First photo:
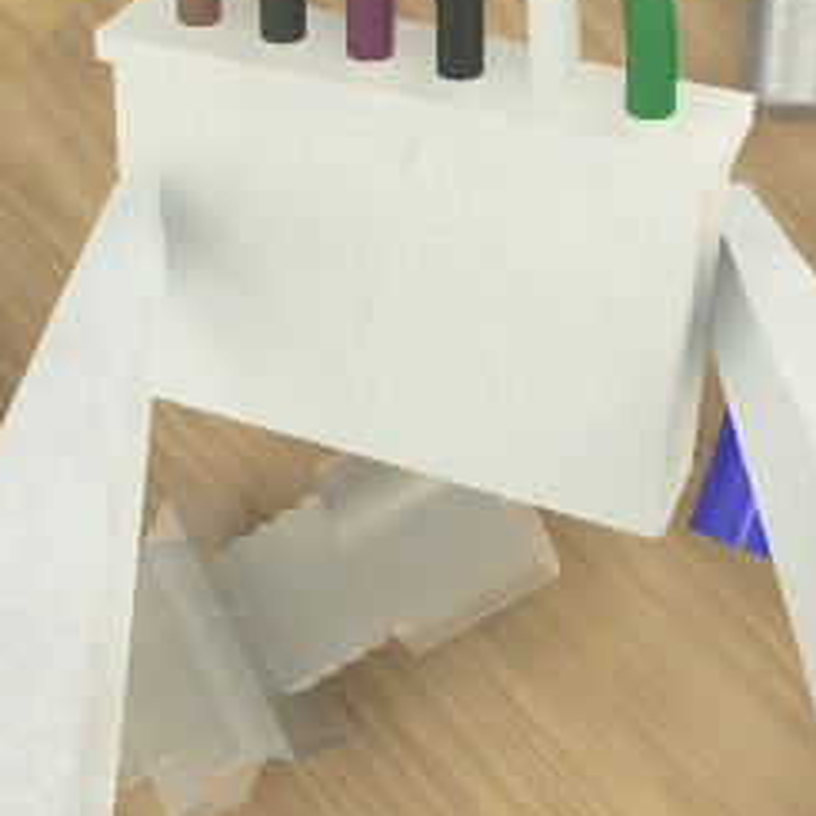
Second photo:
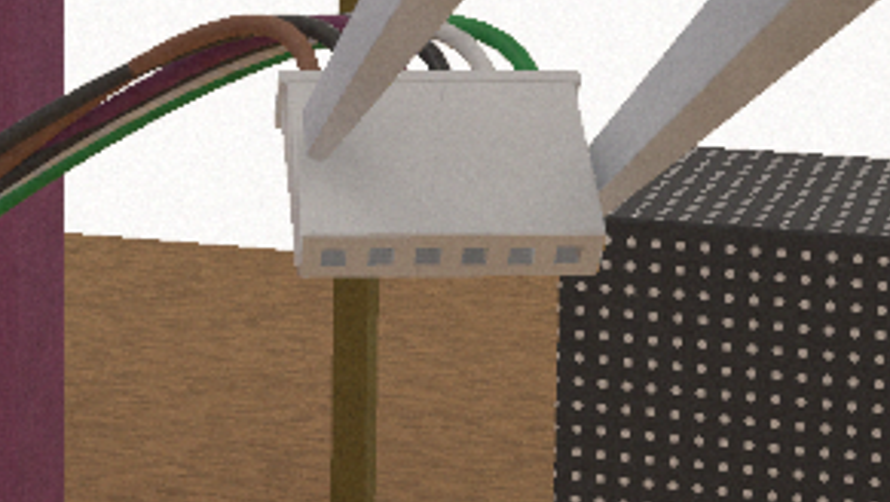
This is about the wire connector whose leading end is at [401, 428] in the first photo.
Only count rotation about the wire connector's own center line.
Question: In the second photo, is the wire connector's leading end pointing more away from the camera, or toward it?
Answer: toward
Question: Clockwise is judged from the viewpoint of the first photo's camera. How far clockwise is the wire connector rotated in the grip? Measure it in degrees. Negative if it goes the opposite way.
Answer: 25
